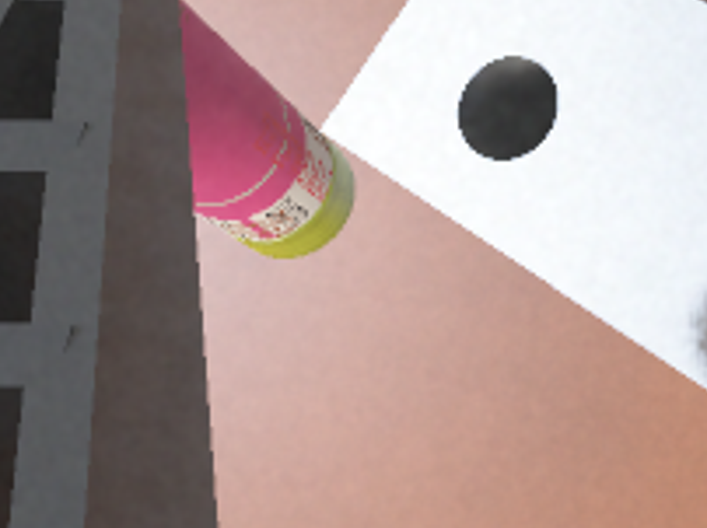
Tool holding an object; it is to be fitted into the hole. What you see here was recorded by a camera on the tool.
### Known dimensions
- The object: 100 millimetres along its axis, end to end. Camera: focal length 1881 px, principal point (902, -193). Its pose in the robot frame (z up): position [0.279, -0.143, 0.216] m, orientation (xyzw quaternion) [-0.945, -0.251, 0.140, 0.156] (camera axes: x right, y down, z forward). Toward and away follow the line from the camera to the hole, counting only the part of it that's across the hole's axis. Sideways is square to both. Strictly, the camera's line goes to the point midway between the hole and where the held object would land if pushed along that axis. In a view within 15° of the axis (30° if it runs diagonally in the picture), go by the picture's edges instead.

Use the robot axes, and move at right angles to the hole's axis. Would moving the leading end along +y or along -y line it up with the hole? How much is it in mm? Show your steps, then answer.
Move toward the bottom of the picture ≈ -18.1 mm, along [0.13, -0.99, 0.00]
Move to the far side ≈ 3.2 mm, along [-0.99, -0.13, 0.00]
y: -18.1 × -0.99 + 3.2 × -0.13 = 17.5 mm
Answer: +y, 17.5 mm
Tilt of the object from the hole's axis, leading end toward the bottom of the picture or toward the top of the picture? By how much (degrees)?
Down, 7°
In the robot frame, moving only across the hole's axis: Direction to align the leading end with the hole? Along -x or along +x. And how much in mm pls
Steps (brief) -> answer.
Move toward the bottom of the picture ≈ -18.1 mm, along [0.13, -0.99, 0.00]
Move to the far side ≈ 3.2 mm, along [-0.99, -0.13, 0.00]
x: -18.1 × 0.13 + 3.2 × -0.99 = -5.5 mm
Answer: -x, 5.5 mm
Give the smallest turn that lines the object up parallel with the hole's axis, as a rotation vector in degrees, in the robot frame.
[8, -9, 0]
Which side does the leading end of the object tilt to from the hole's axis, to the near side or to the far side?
Far side
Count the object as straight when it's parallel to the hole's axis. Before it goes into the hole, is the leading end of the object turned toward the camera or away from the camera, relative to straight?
away
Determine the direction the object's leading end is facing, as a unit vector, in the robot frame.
[-0.15, -0.14, -0.98]
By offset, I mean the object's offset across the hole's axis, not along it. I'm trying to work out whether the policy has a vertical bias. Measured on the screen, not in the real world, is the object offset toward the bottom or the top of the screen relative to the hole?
Bottom
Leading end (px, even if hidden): (295, 198)
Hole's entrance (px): (507, 107)
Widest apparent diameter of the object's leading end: 110 px
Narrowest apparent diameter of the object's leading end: 97 px
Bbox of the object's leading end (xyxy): [242, 147, 347, 250]
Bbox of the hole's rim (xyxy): [457, 56, 558, 160]
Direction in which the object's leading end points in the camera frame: [-0.02, 0.41, 0.91]
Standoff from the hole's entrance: 40.5 mm
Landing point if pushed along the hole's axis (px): (459, 257)
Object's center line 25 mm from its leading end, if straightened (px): (157, 148)
